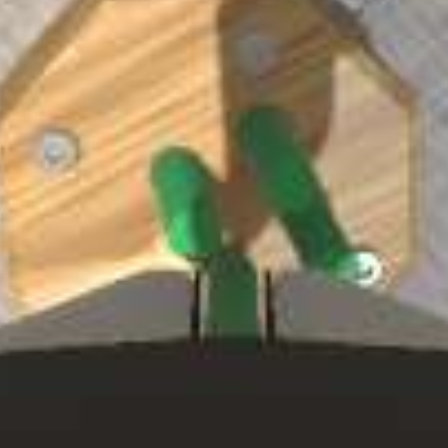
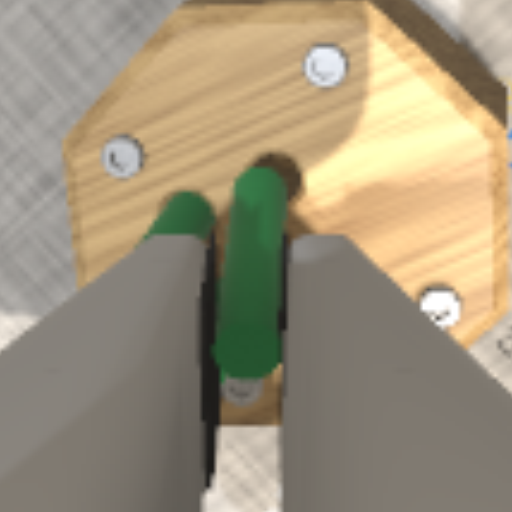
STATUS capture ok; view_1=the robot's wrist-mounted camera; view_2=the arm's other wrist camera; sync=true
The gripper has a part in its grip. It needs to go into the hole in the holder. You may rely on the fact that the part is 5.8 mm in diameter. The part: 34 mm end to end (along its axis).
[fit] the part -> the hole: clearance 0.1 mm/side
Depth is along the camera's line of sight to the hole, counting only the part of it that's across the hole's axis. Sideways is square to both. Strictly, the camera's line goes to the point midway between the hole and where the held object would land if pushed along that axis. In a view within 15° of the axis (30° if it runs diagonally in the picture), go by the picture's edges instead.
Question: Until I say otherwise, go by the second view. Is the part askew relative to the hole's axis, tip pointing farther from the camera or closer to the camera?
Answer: closer

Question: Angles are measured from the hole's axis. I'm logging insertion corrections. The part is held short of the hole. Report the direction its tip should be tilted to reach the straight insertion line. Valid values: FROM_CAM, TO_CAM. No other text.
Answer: FROM_CAM

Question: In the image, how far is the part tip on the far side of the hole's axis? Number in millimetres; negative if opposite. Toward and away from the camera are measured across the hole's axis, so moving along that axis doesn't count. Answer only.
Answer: -0.2

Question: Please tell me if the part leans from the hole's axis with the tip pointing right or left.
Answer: left

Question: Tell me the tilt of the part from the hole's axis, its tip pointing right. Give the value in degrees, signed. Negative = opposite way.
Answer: -9
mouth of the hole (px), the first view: [220, 252]
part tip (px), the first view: [232, 277]
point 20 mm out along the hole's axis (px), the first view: [242, 326]
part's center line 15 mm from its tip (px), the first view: [232, 321]
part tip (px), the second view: [259, 192]
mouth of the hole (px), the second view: [274, 181]
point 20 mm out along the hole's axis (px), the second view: [244, 239]
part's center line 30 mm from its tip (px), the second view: [249, 327]
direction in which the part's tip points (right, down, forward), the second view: [-0.01, -0.43, 0.90]
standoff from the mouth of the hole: 6.1 mm
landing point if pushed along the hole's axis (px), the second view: [268, 176]
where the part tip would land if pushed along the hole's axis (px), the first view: [226, 257]
